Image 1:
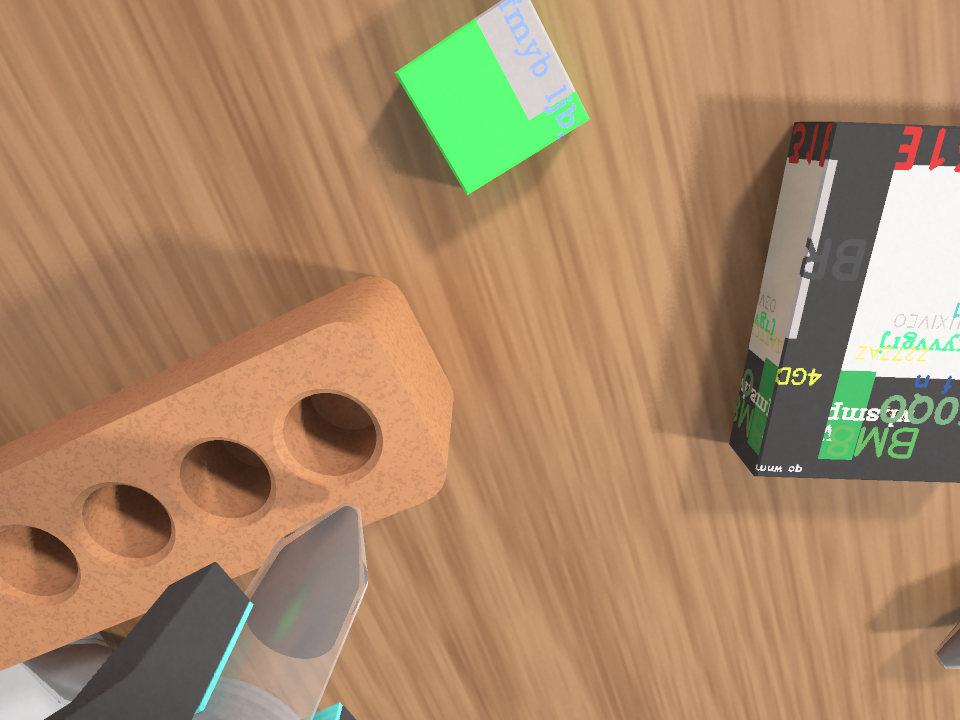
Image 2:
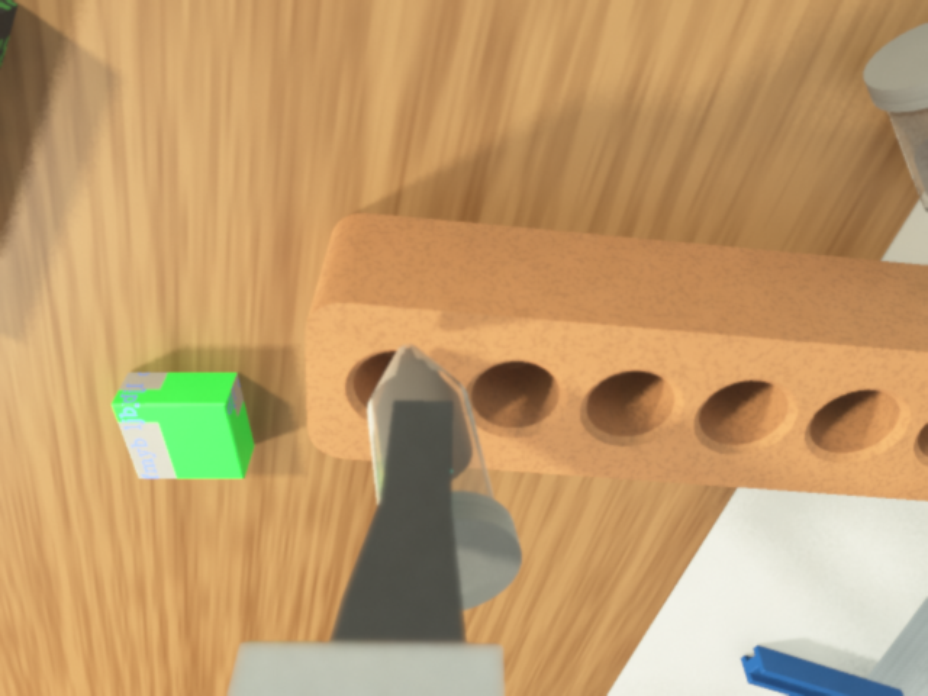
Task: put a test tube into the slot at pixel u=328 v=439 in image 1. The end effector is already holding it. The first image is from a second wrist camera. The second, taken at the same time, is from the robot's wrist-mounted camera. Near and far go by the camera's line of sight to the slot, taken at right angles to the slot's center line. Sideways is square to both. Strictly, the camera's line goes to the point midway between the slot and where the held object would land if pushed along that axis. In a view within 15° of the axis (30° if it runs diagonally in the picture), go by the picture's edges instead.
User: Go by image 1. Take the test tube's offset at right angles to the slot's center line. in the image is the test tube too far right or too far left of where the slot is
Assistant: too far right
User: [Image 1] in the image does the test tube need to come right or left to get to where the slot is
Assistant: left
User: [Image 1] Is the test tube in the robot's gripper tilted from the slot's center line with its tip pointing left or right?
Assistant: right
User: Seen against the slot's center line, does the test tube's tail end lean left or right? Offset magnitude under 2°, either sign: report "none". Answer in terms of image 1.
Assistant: left
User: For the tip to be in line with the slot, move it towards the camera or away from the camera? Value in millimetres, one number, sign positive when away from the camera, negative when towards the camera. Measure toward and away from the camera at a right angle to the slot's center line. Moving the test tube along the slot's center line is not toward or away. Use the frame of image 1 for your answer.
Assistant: -12
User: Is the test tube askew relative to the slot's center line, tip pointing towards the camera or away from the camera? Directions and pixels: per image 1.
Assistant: towards
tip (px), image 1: [350, 511]
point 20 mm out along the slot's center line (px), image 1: [304, 488]
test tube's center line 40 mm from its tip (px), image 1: [268, 666]
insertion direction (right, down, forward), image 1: [0.00, -0.36, 0.93]
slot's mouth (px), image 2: [397, 391]
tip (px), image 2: [408, 353]
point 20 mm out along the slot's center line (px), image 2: [391, 452]
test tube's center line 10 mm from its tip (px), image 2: [413, 382]
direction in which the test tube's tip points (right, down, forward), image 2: [-0.17, -0.60, 0.78]
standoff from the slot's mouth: 6 mm
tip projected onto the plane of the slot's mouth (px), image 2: [410, 337]
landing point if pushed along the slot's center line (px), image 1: [354, 497]
